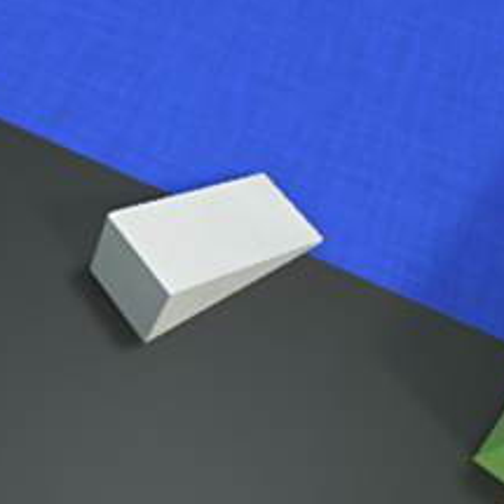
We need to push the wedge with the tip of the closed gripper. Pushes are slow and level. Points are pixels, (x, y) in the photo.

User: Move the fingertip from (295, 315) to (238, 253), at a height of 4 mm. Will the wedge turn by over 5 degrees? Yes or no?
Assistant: Yes
